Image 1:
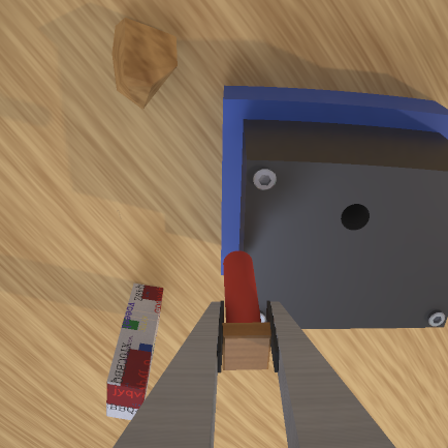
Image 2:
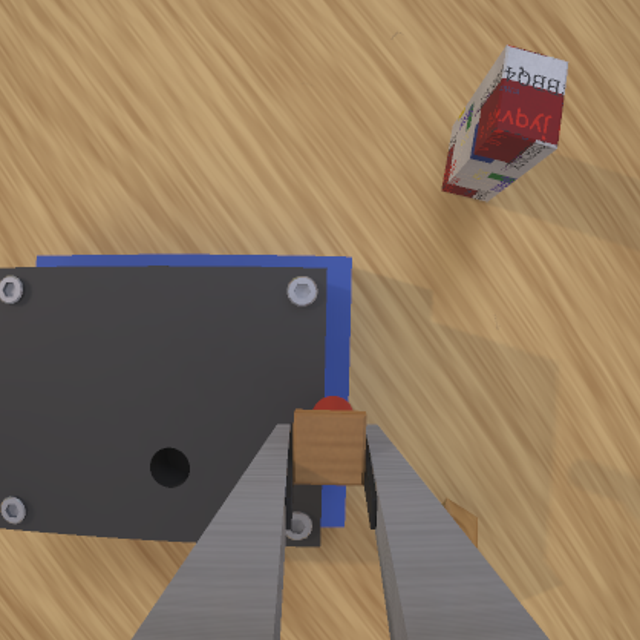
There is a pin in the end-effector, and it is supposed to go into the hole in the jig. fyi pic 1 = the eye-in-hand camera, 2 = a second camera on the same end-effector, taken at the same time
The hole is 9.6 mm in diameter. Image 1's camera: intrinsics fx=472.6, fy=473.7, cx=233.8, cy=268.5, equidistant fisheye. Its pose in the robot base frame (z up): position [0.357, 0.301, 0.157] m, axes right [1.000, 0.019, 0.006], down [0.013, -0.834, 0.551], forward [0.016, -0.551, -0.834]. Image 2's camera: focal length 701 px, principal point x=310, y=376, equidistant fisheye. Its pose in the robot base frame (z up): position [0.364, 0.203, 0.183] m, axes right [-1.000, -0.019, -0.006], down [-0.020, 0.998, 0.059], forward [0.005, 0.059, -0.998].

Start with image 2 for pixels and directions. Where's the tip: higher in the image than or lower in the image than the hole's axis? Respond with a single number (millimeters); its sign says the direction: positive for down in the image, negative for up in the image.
-12.9
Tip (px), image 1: x=237, y=263
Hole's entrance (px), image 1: x=355, y=217
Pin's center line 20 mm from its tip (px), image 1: x=241, y=301
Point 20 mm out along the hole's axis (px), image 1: x=370, y=249
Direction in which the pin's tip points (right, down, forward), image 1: [-0.05, -0.54, 0.84]
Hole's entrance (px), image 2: x=169, y=467
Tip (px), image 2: x=332, y=417
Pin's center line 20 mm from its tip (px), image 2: x=331, y=430
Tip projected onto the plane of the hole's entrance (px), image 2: x=332, y=413
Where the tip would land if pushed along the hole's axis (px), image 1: x=237, y=251
